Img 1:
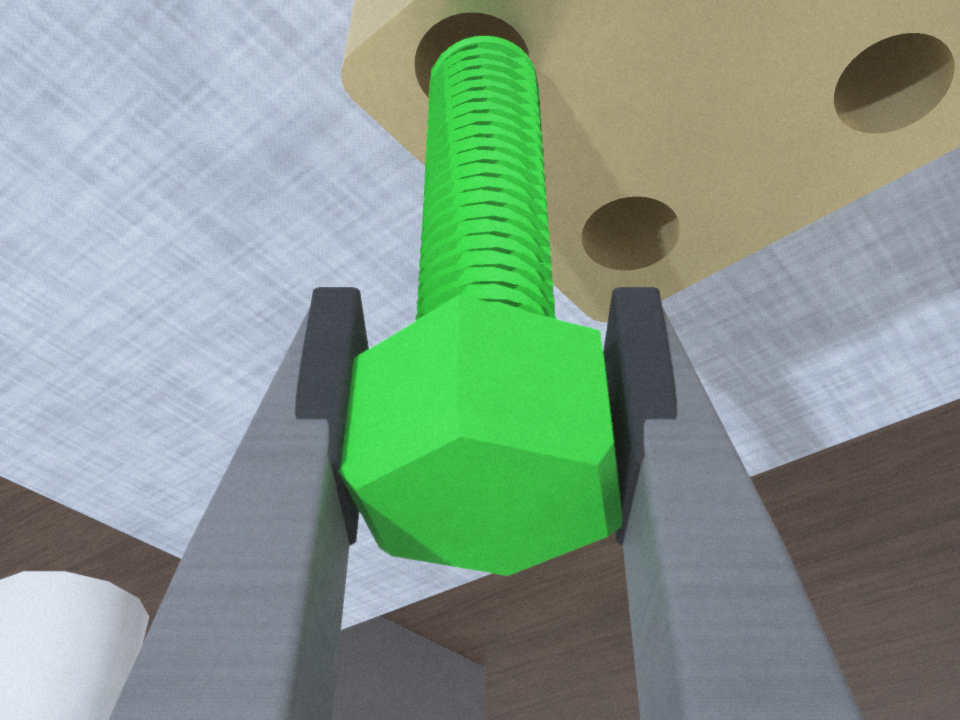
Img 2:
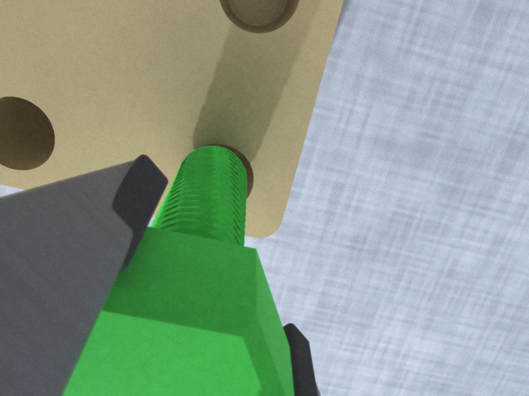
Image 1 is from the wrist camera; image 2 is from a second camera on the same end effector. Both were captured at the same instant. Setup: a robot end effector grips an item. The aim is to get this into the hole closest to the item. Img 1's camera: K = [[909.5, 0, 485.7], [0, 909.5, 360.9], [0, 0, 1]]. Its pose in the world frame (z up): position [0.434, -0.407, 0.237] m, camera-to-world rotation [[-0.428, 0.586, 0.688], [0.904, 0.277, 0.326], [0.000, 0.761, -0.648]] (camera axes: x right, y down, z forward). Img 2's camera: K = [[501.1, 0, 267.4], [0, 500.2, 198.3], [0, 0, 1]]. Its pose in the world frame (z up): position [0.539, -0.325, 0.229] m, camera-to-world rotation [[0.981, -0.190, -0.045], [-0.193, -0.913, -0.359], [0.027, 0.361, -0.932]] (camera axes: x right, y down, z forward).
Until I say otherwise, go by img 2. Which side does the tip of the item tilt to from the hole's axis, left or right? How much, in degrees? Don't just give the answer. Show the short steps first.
Tip at x=212, y=177
50 mm back along its center line: x=192, y=259
If it were straight, that would be at x=193, y=260
The difference has a component of 1.2 px left
At about 5.2 px/mm, that's 1.2 / 5.2 = 0.2 mm
Its rear end leans asin(0.2 / 50) = 0° that way
So: 0 deg

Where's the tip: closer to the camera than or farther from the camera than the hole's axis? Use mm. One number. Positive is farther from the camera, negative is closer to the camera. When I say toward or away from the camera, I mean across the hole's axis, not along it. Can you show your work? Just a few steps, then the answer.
Img 2: tip at x=212, y=177, hole at x=217, y=178
Img 1: tip at x=484, y=83, hole at x=472, y=67
Let g be the gap along the axis, d the offset away from img 2's camera, and s the offset to the right in img 2
s ≈ -1.4 mm
In img 2 it looks -0.1 mm out along the axis: 0.33 g + 0.94 d + 0.01 s = -0.1
In img 1 it looks 2.7 mm out along the axis: 0.53 g - 0.64 d + 0.56 s = 2.7
Solving: g = 4.5 mm, d = -1.7 mm
So: -1.7
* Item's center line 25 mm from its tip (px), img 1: x=484, y=168
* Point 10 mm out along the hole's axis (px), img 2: x=215, y=190
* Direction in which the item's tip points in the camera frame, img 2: [-0.02, -0.36, 0.93]
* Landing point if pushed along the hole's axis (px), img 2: x=214, y=172
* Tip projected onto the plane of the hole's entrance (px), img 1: x=484, y=69

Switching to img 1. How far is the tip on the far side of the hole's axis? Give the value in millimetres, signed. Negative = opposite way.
0.4
